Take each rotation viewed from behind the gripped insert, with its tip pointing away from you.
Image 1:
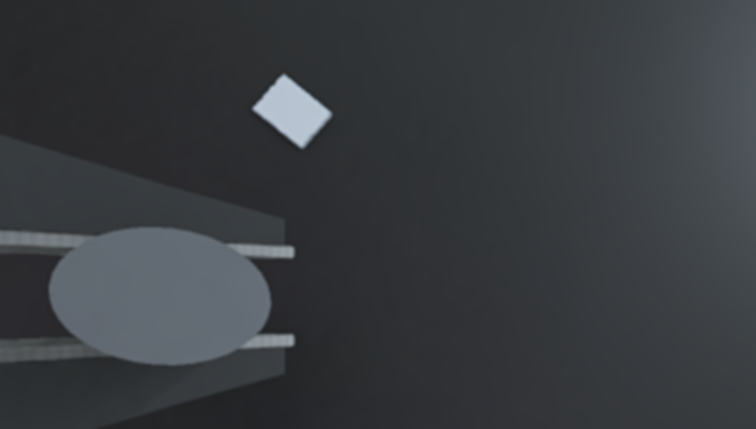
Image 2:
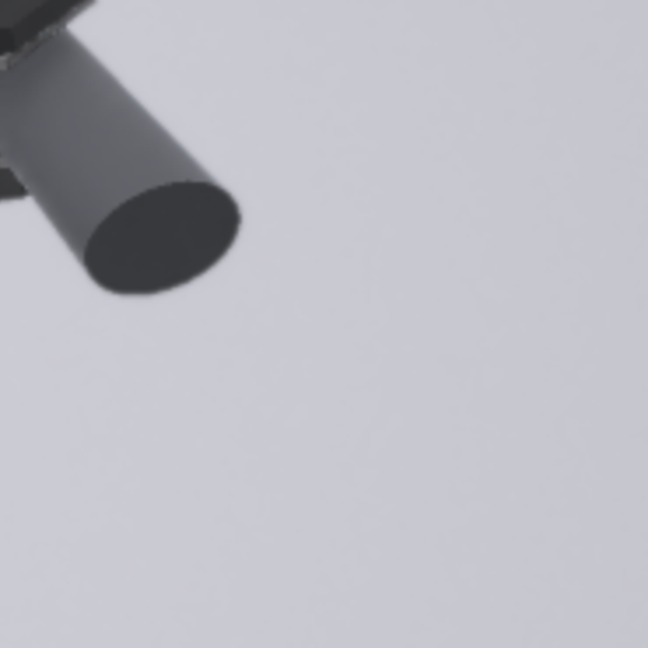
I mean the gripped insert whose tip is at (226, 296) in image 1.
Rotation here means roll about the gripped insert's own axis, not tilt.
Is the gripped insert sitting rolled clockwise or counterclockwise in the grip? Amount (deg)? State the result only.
Clockwise, 6 degrees
